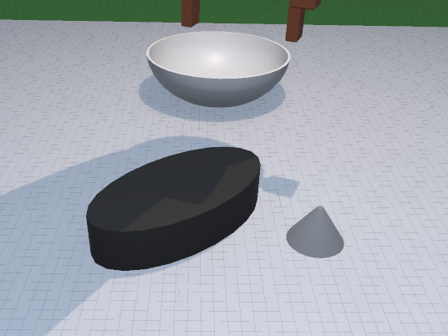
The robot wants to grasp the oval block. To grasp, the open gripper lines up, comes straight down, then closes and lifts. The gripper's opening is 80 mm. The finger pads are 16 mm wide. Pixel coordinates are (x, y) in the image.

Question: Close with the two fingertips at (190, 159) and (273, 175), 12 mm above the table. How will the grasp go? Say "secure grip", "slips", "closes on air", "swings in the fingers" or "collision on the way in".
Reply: slips
